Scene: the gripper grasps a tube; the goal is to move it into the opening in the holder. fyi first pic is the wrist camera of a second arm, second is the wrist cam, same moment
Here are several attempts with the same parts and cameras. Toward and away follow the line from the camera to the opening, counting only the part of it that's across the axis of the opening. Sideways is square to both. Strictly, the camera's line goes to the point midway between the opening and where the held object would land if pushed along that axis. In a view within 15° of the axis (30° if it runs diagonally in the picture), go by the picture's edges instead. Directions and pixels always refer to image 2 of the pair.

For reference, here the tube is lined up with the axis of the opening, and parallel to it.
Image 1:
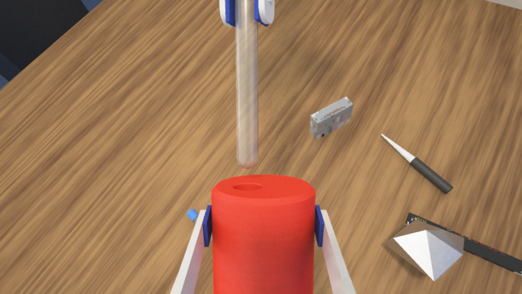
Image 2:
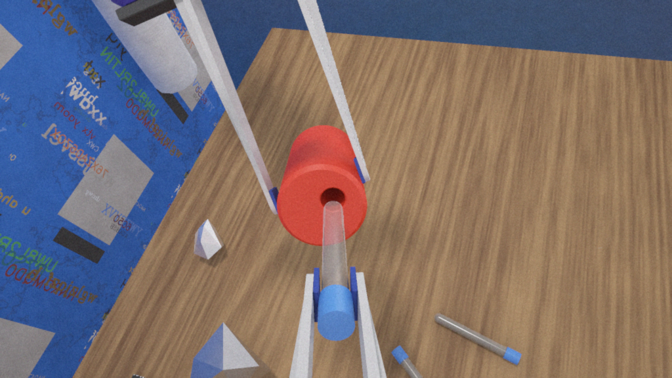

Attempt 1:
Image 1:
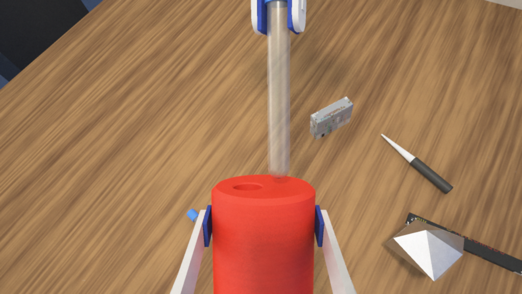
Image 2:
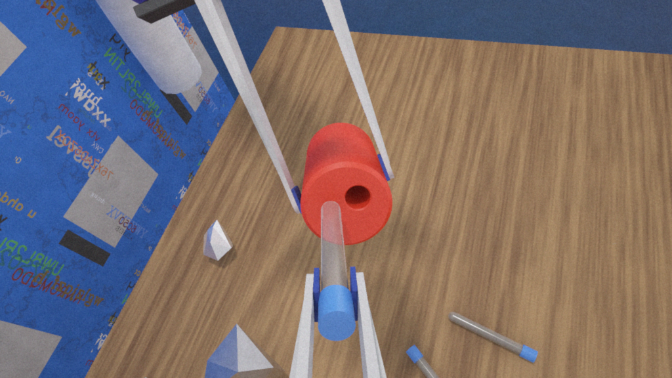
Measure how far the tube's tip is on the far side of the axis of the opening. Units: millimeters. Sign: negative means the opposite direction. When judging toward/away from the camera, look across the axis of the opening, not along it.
1.0
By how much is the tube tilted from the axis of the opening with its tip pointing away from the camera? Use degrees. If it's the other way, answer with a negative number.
0
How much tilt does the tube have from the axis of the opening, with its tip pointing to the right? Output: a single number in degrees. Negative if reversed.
-1
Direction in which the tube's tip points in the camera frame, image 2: [-0.04, -0.38, 0.92]
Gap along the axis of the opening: 4.4 mm

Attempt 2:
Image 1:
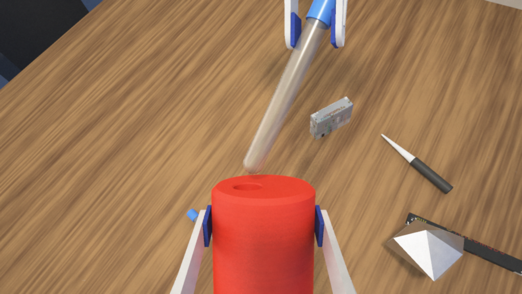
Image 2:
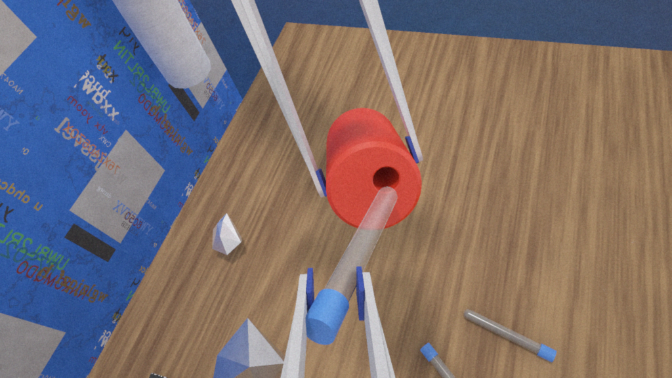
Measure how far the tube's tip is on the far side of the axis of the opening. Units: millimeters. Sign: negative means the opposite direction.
4.2
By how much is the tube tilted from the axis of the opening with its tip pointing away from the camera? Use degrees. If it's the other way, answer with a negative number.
-1
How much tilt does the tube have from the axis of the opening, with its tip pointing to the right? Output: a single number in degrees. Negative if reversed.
25
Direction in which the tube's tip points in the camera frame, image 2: [0.36, -0.50, 0.79]
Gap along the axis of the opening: 5.3 mm
